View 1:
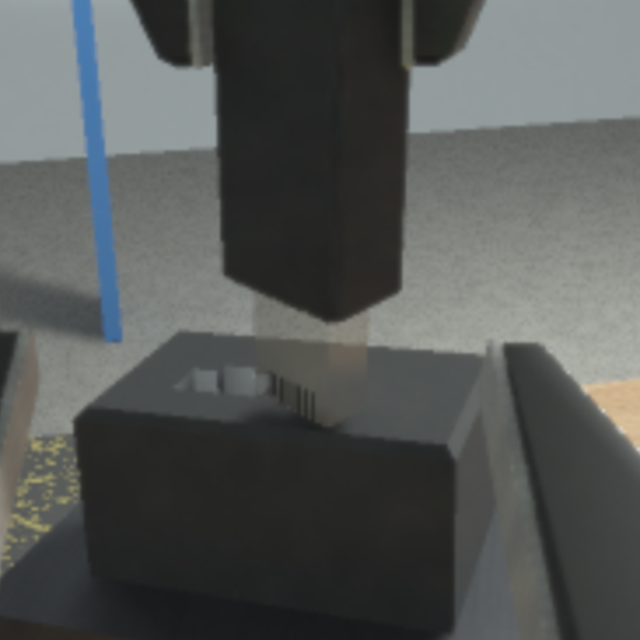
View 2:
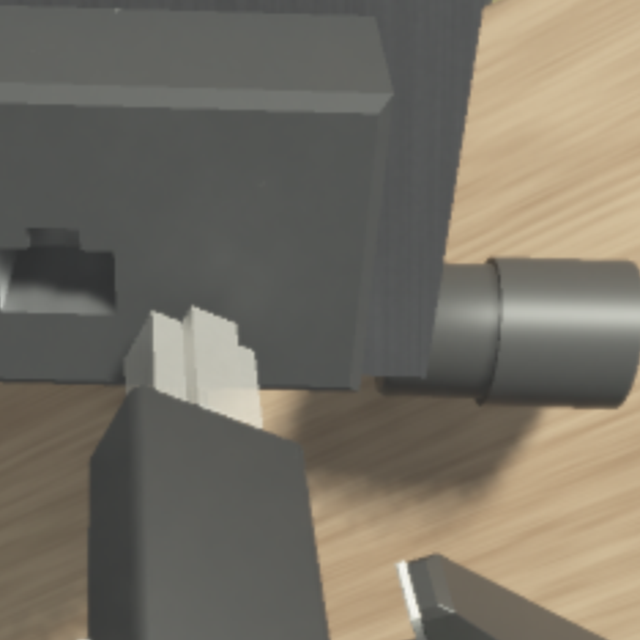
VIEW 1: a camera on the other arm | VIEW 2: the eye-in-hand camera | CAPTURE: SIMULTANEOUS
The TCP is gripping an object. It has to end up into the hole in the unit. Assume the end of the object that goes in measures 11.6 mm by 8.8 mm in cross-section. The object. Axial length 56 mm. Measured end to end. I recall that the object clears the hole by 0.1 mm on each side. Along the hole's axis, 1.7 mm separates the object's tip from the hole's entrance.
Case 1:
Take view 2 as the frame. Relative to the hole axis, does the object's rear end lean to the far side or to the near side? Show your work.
If it were straight, the object would be seen about 30° from end-on
It's seen about 38° from end-on
Its rear end leans 38 - 30 = 8° to the far side, so its tip points to the near side
Answer: far side
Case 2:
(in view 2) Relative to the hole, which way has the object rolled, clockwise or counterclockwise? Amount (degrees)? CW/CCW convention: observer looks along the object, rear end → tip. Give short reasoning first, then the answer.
Across its tip, its midline runs from (138, 333) to (238, 372)
Matched to the hole, that would run from (133, 354) to (245, 352)
So it's rolled about 26° clockwise
Answer: clockwise, 26°
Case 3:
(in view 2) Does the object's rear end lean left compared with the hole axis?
no
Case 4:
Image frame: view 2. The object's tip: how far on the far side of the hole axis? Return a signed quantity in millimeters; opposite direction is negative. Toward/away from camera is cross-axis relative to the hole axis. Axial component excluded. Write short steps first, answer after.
View 2: tip at (189, 353), hole at (56, 282)
View 1: tip at (310, 400), hole at (225, 382)
Let g be the gap along the axis, d the offset away from view 2's camera, and s the offset to the right in view 2
s ≈ 14.3 mm
In view 2 it looks 3.2 mm out along the axis: 0.47 g + 0.88 d - 0.1 s = 3.2
In view 1 it looks -2.6 mm out along the axis: 0.93 g - 0.32 d - 0.2 s = -2.6
Solving: g = 1.8 mm, d = 4.3 mm
Answer: 4.3
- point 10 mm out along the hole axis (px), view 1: (221, 308)
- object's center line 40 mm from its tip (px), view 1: (310, 61)
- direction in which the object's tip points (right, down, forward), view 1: [0.02, 0.88, 0.48]
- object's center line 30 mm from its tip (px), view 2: (203, 569)
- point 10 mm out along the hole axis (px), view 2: (44, 332)
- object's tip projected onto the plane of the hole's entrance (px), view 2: (189, 345)
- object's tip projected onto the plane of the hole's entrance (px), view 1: (310, 413)
